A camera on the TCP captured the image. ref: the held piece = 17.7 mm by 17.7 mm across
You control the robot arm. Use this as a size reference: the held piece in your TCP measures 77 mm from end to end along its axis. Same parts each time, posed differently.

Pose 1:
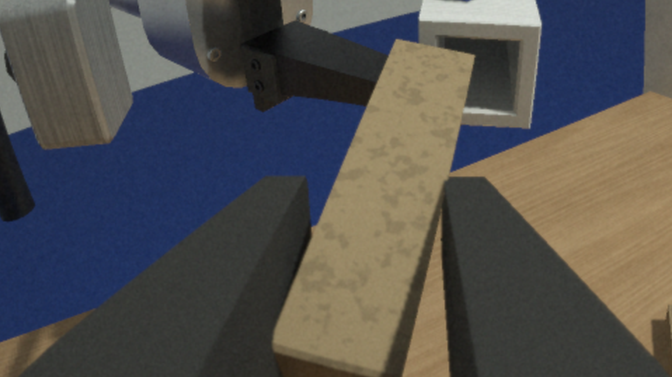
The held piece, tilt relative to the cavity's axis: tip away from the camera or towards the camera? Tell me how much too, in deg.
towards, 7 degrees
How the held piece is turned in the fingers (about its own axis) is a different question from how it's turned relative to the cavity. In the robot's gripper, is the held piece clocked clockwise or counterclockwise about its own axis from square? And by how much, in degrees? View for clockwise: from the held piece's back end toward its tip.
clockwise, 6 degrees
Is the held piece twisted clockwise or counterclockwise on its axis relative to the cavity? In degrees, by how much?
clockwise, 8 degrees
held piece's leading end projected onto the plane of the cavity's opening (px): (431, 73)
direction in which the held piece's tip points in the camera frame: [0.20, -0.65, 0.73]

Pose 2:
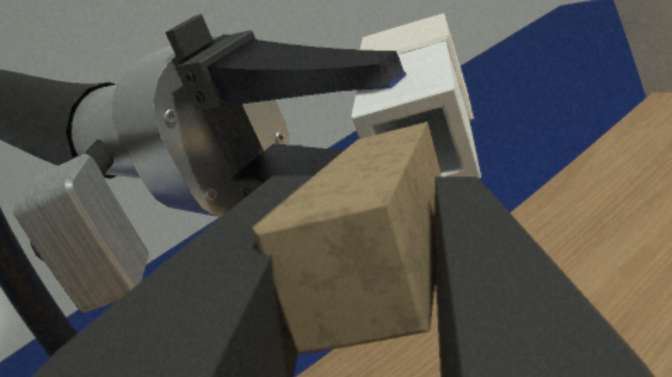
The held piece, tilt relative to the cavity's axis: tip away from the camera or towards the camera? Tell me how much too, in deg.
away, 19 degrees
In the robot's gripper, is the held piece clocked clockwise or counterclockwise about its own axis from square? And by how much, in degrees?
counterclockwise, 15 degrees
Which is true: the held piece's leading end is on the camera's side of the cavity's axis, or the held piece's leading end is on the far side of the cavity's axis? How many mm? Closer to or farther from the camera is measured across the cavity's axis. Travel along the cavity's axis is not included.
camera's side, 0.5 mm
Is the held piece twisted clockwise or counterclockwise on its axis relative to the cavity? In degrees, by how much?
clockwise, 2 degrees
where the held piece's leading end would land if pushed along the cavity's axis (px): (402, 147)
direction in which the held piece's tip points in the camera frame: [0.08, -0.15, 0.98]

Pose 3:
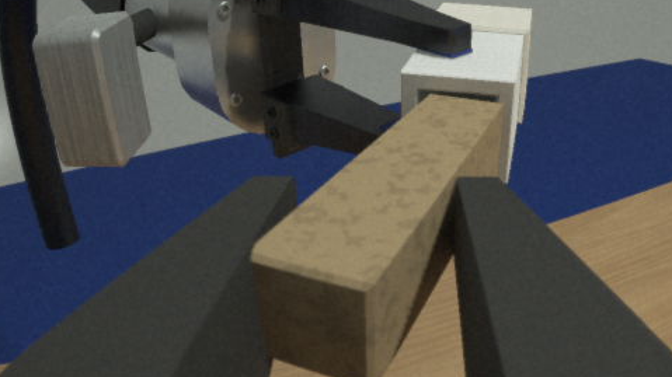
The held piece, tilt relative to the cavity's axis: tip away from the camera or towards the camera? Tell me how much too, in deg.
away, 4 degrees
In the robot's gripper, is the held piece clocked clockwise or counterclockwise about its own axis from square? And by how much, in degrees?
clockwise, 2 degrees
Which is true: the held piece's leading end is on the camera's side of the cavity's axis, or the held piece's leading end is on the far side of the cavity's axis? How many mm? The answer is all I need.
camera's side, 0.7 mm
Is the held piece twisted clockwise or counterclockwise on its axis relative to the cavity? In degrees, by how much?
0 degrees
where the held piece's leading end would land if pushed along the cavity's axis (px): (466, 129)
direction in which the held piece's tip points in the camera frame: [0.34, -0.34, 0.88]

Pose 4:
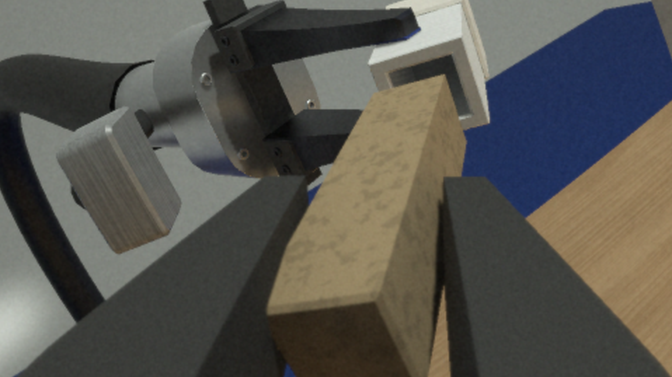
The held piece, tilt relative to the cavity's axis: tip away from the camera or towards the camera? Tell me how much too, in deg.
0 degrees
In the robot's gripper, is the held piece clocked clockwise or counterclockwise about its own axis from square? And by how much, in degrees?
counterclockwise, 19 degrees
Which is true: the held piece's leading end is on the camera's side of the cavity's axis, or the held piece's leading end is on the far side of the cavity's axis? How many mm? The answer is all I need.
camera's side, 4.2 mm
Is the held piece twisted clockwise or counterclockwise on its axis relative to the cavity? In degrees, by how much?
0 degrees
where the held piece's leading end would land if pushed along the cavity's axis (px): (425, 79)
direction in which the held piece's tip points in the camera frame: [0.15, -0.44, 0.89]

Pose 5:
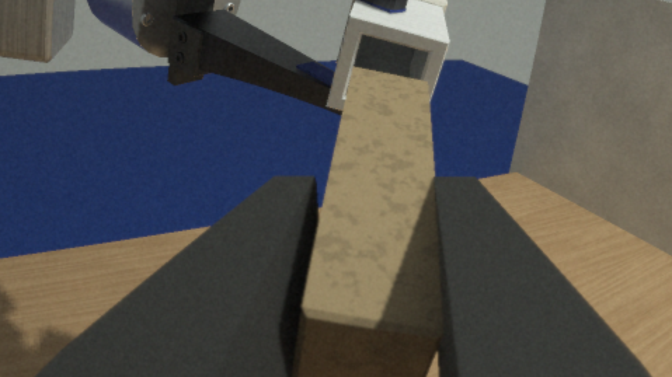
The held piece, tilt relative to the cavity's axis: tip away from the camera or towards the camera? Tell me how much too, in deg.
towards, 2 degrees
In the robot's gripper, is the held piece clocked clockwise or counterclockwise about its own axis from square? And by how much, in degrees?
clockwise, 13 degrees
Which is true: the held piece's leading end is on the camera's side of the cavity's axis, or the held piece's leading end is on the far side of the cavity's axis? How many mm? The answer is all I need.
far side, 0.2 mm
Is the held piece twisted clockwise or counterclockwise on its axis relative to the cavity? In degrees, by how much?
counterclockwise, 4 degrees
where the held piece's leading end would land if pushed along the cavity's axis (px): (386, 76)
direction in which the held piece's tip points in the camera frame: [0.00, -0.50, 0.87]

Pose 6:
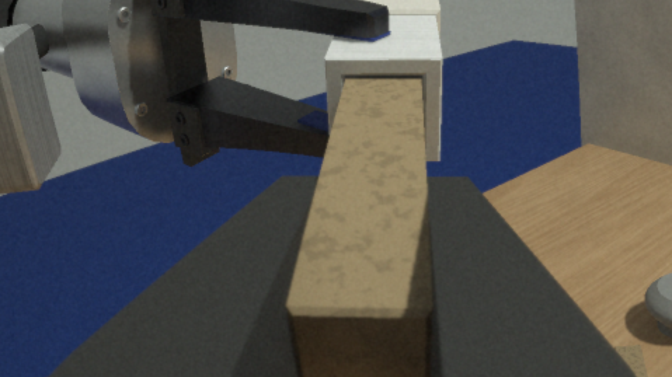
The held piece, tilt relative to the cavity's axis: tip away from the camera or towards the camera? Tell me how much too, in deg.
0 degrees
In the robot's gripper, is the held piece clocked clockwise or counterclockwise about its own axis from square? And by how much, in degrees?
0 degrees
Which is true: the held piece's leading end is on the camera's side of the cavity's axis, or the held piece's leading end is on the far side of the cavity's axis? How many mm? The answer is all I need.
0.0 mm
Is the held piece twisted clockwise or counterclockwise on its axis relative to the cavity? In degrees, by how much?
0 degrees
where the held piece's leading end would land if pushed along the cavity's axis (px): (384, 112)
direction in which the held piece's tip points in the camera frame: [0.00, -0.46, 0.89]
